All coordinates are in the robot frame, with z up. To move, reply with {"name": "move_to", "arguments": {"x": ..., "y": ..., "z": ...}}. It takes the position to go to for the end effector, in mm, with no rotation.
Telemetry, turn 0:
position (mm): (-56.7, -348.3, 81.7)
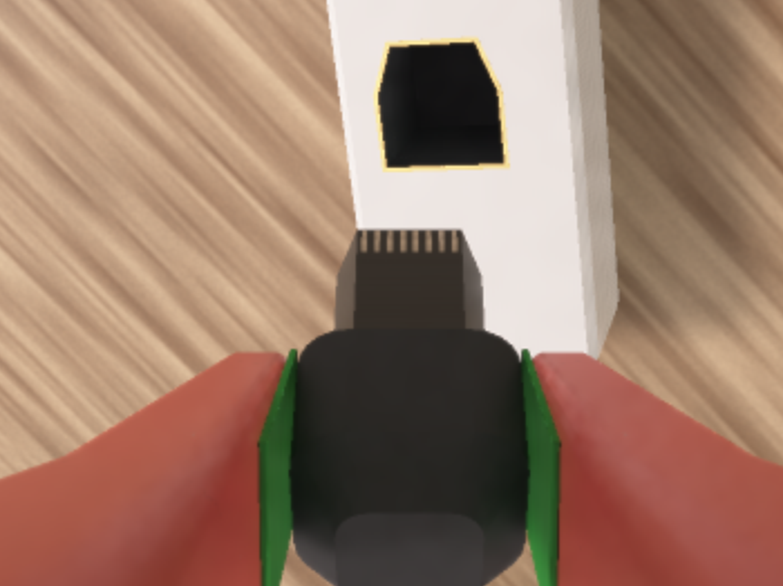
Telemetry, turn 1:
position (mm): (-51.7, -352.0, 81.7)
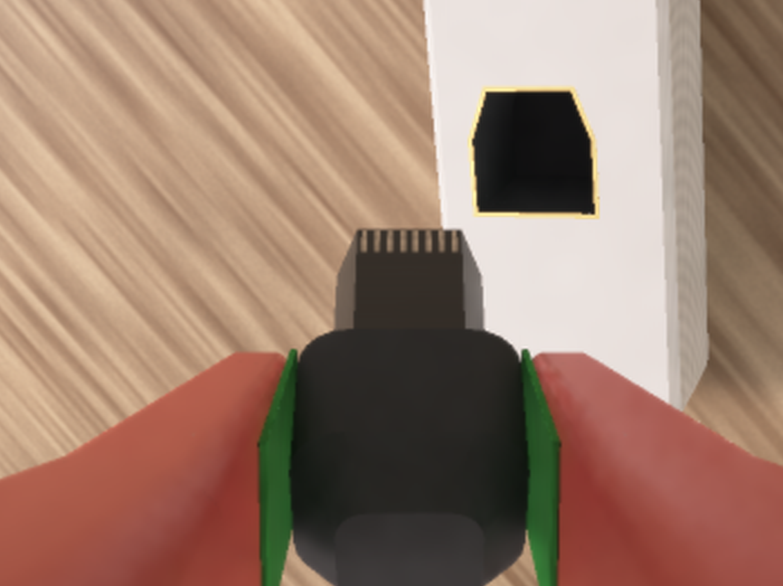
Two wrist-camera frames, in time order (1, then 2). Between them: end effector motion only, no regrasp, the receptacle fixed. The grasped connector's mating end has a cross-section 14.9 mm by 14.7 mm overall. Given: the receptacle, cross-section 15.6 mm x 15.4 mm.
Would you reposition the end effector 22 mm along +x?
{"name": "move_to", "arguments": {"x": -29.7, "y": -352.0, "z": 81.7}}
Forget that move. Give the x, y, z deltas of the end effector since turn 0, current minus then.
(5.0, -3.7, 0.0)
